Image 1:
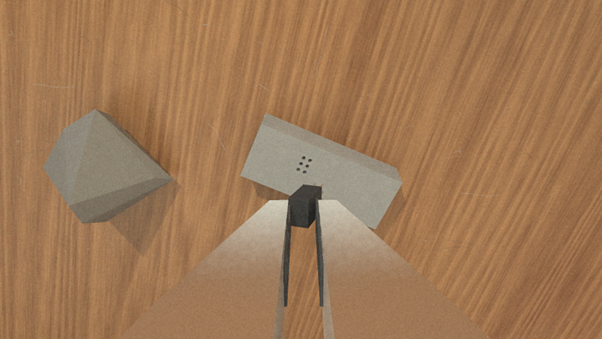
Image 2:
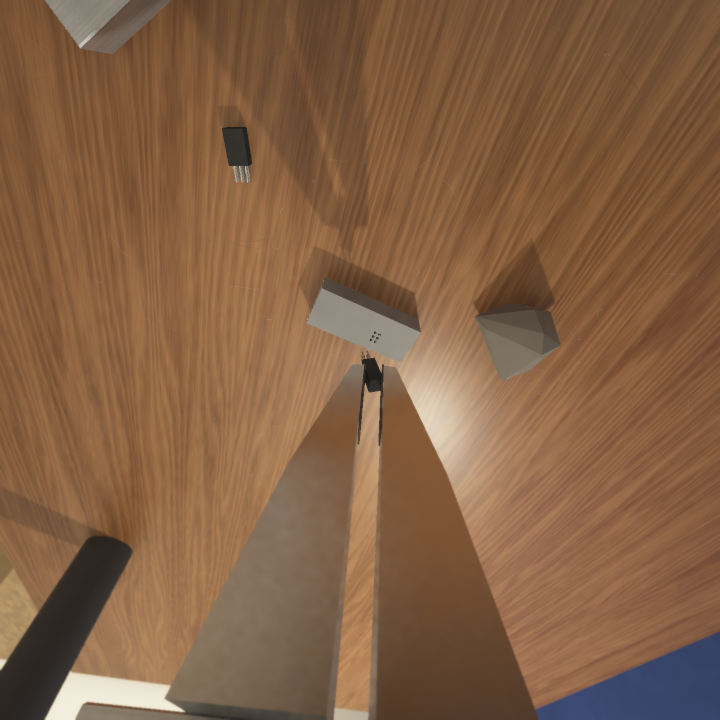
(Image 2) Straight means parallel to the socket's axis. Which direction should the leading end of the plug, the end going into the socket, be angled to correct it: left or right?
right

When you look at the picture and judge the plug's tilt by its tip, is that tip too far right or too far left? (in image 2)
The tip is too far left.

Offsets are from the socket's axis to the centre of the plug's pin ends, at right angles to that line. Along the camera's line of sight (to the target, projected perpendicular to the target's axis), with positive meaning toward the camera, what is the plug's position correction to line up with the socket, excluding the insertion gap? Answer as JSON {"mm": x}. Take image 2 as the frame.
{"mm": -1}

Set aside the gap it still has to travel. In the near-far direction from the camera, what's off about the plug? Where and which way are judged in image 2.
It's too near the camera.

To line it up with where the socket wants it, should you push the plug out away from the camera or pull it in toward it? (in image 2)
Push out

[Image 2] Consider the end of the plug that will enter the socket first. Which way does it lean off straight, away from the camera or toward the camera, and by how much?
Toward the camera, 8°

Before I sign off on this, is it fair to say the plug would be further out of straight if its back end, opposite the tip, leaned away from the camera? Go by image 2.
Yes

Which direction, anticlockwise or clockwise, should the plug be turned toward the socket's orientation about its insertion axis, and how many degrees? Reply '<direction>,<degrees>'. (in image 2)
clockwise,24

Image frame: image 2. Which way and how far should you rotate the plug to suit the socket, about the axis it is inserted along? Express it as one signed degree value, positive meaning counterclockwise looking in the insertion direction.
-24°

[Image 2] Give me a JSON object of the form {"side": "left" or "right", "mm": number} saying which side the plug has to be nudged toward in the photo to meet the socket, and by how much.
{"side": "right", "mm": 5}

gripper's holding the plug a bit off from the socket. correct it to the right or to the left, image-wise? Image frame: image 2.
to the right

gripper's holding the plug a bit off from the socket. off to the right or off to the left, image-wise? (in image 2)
to the left
